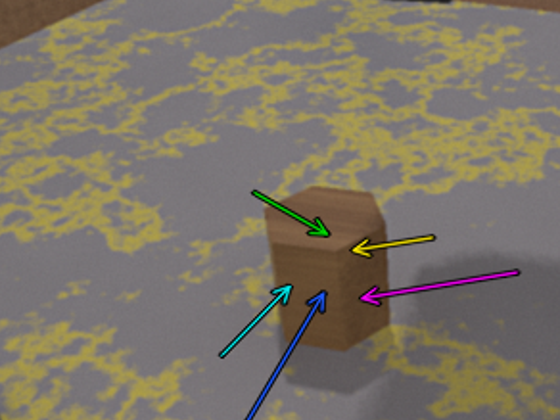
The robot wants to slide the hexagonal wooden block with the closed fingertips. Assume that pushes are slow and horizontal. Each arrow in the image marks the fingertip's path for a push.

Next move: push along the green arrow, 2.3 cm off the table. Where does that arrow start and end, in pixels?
From (254, 192) to (326, 233)

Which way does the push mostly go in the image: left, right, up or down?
right

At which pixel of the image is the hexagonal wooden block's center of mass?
(328, 267)

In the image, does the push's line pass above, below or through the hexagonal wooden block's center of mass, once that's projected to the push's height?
Above it

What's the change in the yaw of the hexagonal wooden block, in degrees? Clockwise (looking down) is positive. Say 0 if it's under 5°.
29
